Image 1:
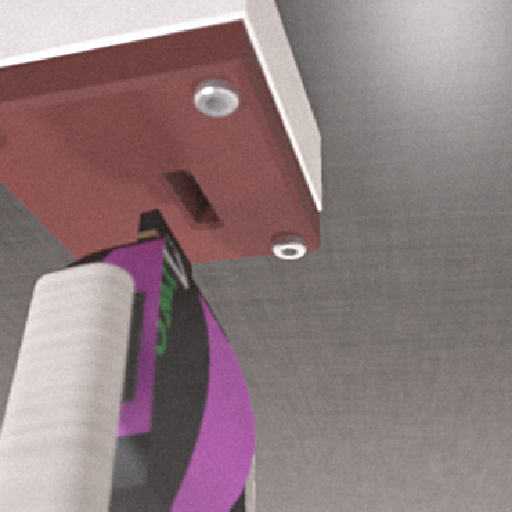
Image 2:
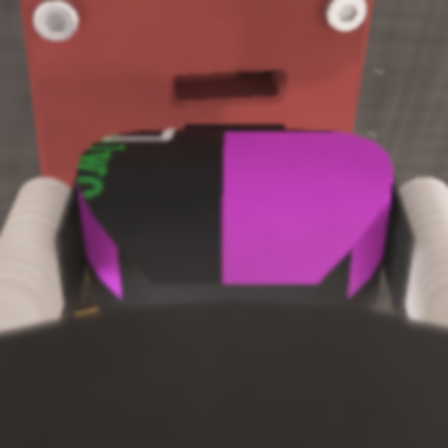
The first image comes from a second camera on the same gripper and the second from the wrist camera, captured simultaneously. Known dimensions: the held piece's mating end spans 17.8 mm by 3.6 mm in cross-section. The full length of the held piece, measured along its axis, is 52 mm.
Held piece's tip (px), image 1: (167, 239)
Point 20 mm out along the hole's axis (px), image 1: (184, 296)

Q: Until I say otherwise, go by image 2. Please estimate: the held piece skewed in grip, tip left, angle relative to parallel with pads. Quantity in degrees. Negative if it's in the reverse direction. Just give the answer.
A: 0

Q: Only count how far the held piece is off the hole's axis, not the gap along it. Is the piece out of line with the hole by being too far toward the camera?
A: No

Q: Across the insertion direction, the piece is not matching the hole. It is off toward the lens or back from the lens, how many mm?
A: Back from the lens, 4 mm.
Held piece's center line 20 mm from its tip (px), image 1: (160, 327)
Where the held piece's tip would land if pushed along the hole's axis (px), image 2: (227, 109)

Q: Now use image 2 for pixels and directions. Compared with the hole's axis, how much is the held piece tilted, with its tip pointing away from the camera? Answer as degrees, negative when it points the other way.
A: 9

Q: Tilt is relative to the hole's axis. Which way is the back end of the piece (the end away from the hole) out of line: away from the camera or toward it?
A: Toward it

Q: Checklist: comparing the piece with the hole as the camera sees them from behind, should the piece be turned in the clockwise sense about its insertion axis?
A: Yes

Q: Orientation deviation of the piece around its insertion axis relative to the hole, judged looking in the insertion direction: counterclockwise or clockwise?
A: counterclockwise
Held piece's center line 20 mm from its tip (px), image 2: (234, 187)

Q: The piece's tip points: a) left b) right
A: b

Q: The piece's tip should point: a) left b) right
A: a
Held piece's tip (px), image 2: (234, 131)
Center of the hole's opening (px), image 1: (192, 202)
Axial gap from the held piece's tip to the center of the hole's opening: 8 mm
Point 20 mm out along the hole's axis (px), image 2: (249, 147)
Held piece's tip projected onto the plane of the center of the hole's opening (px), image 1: (171, 204)
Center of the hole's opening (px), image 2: (228, 88)
